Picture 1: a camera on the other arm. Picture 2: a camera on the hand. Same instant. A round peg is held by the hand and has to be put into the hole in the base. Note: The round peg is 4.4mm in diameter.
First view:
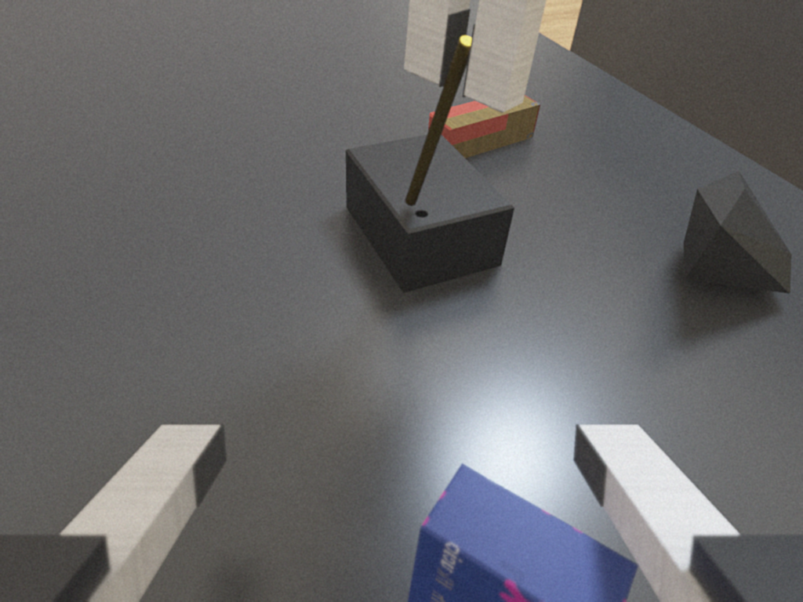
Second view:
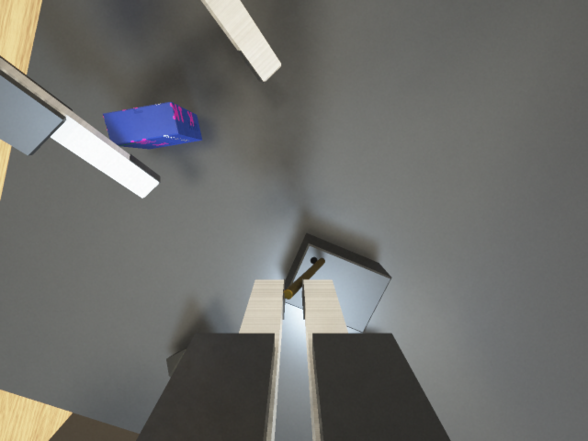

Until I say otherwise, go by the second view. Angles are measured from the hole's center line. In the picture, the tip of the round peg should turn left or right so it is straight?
left
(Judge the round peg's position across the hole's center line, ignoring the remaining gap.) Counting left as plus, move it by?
5.1 mm
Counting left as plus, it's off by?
-5.1 mm
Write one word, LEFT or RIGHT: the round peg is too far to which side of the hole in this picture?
RIGHT
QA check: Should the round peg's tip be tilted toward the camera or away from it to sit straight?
The tip should be tilted 12° toward the camera.
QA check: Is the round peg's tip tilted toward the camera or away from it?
The tip is tilted 12° away from the camera.
